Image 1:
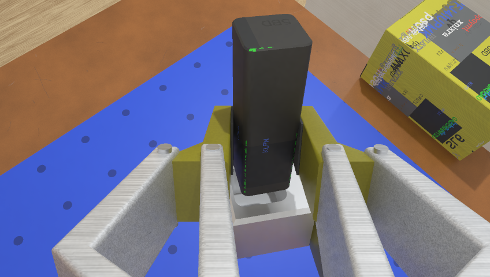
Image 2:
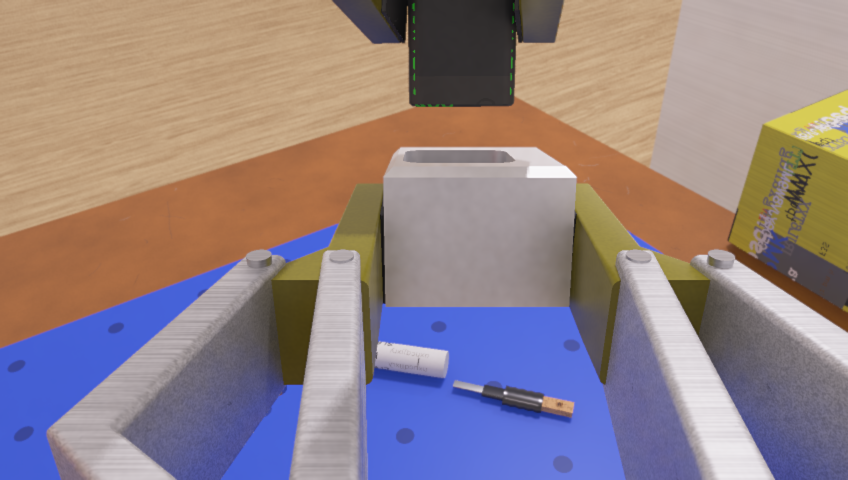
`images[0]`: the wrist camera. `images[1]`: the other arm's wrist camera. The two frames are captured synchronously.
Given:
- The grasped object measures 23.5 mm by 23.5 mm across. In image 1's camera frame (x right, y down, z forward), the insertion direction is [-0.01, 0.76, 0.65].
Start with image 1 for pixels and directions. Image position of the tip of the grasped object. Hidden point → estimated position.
[260, 174]
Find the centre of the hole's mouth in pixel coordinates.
[257, 183]
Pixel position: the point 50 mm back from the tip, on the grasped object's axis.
[266, 91]
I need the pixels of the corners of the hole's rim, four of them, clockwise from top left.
[227, 169], [275, 162], [289, 199], [236, 208]
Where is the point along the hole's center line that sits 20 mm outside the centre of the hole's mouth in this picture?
[258, 156]
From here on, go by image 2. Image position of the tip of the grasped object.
[458, 102]
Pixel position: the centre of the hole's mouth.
[457, 155]
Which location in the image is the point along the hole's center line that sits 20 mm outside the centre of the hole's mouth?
[458, 73]
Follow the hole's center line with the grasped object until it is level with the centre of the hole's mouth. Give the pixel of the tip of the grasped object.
[458, 158]
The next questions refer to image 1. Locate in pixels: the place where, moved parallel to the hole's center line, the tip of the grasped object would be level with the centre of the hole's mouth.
[259, 192]
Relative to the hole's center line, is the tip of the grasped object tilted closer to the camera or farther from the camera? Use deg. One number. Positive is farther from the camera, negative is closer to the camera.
3
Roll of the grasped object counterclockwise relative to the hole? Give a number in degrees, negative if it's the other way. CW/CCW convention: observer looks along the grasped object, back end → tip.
1
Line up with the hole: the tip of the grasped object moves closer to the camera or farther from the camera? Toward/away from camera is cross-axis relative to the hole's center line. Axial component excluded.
farther
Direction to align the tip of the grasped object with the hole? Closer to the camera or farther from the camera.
farther
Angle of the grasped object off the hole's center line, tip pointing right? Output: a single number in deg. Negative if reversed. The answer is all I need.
-1
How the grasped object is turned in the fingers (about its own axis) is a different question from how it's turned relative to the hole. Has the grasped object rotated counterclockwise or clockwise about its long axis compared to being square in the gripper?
counterclockwise
